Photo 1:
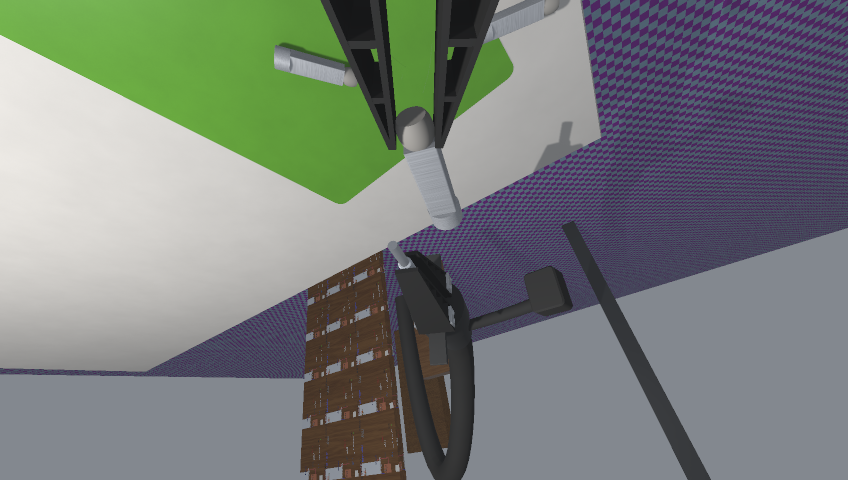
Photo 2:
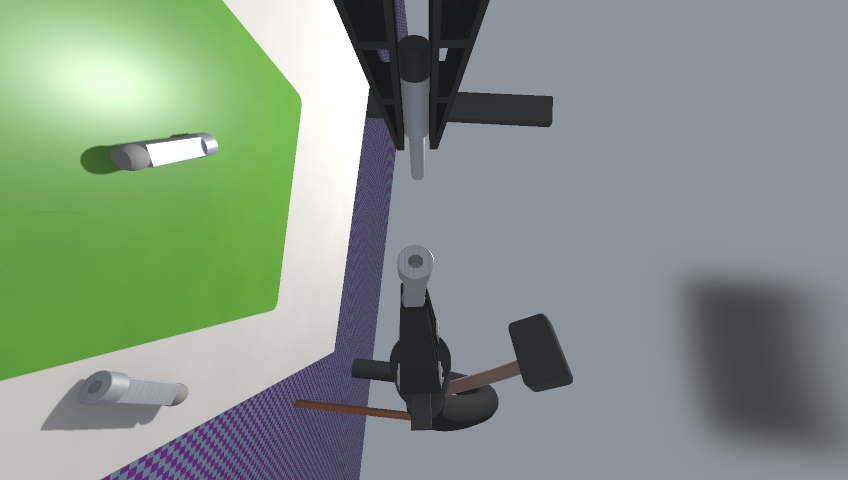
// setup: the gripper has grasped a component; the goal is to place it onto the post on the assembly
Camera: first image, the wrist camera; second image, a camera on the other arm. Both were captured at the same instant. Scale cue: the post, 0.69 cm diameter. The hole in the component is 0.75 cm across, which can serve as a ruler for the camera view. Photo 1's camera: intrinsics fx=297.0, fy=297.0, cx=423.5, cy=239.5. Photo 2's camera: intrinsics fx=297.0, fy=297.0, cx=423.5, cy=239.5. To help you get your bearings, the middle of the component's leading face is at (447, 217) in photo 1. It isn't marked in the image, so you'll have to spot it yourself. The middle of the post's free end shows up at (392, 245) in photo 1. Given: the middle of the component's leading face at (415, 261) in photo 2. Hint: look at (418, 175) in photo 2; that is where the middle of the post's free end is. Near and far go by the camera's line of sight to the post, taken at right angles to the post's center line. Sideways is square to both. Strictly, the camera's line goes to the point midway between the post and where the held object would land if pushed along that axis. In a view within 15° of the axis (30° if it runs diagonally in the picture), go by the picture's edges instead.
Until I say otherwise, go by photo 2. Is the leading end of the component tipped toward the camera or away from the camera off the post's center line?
Toward

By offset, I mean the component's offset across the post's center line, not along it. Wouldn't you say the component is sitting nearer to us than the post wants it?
Yes

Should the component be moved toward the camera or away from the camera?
away from the camera

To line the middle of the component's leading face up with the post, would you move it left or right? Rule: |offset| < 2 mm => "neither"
Right

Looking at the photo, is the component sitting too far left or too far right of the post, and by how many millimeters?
Too far left, 3 mm

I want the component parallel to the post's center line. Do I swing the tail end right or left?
Right
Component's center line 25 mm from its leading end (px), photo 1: (437, 190)
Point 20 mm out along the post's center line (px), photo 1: (381, 229)
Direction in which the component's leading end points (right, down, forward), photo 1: [0.28, 0.53, 0.80]
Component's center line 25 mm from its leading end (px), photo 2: (414, 278)
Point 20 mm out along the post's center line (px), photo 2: (418, 198)
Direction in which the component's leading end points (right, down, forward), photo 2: [0.05, -0.46, -0.88]
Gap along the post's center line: 17 mm
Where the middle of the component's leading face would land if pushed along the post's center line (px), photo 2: (414, 244)
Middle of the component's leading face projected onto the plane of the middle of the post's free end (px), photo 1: (452, 232)

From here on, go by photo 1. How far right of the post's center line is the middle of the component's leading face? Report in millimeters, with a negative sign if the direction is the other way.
+39
